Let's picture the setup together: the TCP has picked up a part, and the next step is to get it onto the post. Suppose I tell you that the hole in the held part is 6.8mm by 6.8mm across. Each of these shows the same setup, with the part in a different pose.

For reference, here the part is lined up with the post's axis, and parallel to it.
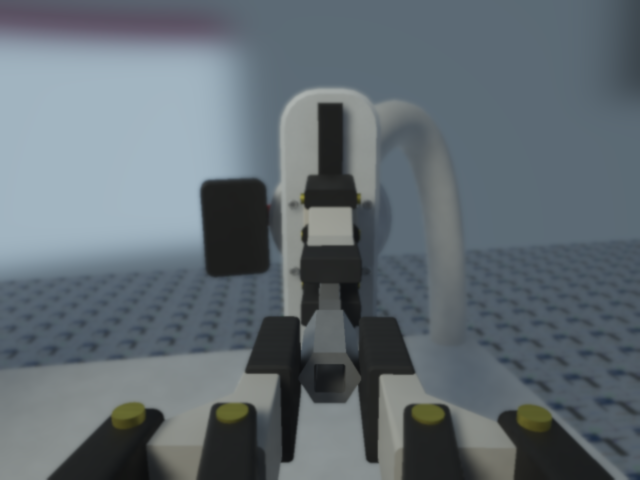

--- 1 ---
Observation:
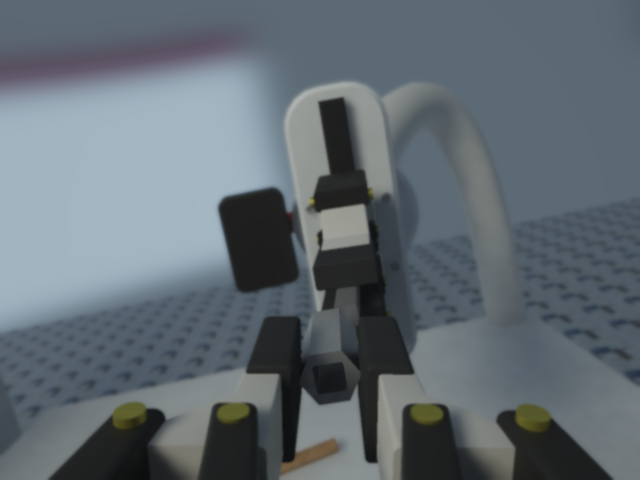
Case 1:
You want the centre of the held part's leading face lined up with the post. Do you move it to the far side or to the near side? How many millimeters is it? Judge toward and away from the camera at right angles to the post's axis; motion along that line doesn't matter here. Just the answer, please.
Near side, 1 mm
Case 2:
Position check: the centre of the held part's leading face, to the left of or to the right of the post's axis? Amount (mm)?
Left, 4 mm
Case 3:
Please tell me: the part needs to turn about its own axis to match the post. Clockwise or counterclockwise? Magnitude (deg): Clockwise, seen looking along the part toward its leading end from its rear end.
Clockwise, 1°
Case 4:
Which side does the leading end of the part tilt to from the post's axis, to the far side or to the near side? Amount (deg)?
Far side, 1°
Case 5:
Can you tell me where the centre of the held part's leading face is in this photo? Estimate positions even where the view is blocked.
(329, 330)
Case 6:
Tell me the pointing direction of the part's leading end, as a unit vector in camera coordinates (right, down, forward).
[0.02, -0.22, 0.98]
